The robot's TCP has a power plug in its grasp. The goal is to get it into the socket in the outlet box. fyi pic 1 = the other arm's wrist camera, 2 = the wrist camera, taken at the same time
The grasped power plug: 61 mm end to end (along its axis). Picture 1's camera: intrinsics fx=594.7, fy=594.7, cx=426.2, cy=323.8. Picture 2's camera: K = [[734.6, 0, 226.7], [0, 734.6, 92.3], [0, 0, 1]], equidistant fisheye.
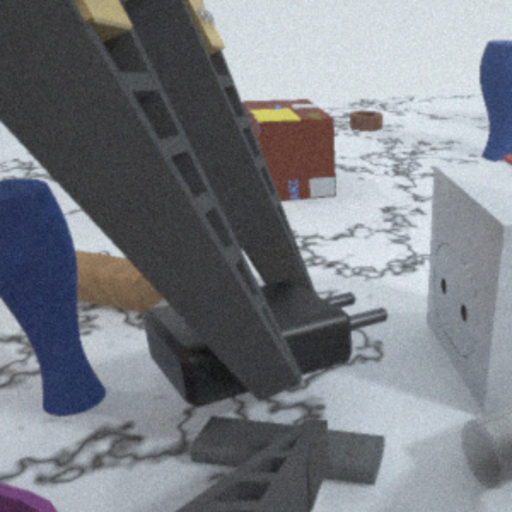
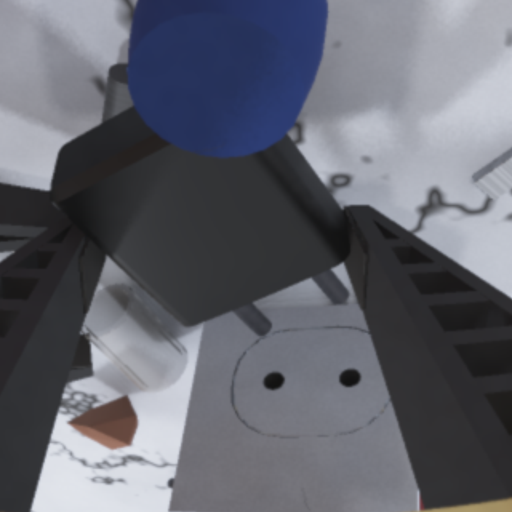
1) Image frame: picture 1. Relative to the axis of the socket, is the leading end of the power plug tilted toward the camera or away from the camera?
Away
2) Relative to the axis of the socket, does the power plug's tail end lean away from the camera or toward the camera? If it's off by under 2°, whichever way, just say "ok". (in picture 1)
Toward
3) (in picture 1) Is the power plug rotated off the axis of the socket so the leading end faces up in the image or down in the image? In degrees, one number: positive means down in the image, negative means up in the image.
-6.7
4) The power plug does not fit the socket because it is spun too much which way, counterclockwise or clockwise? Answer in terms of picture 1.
counterclockwise
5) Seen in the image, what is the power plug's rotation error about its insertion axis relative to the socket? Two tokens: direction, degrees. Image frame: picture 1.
anticlockwise 9.4
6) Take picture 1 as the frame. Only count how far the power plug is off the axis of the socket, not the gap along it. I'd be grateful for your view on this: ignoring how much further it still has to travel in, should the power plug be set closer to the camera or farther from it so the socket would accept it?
closer
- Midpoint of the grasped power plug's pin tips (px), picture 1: (368, 305)
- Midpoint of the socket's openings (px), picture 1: (453, 298)
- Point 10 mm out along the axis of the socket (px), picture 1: (424, 302)
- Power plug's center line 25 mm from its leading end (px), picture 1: (294, 324)
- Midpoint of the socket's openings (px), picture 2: (311, 379)
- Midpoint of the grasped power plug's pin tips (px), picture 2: (302, 313)
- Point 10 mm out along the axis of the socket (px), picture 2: (305, 357)
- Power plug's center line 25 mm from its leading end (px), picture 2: (243, 249)
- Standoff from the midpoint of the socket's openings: 27.6 mm
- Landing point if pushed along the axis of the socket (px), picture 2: (319, 379)
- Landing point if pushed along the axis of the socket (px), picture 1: (451, 296)
